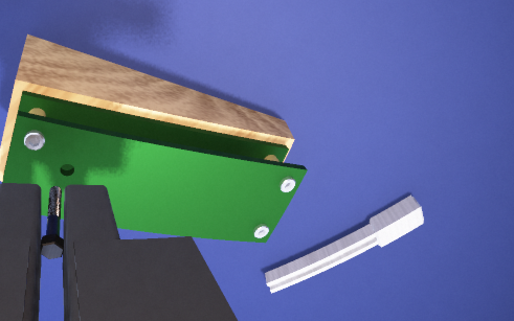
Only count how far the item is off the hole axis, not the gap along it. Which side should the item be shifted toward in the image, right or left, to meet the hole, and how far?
Right, 3 mm
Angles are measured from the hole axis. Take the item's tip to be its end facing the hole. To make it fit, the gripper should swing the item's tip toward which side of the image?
Left
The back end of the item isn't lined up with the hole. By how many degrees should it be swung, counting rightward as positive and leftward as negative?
+2°
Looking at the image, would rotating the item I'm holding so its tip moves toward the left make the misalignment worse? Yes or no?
No
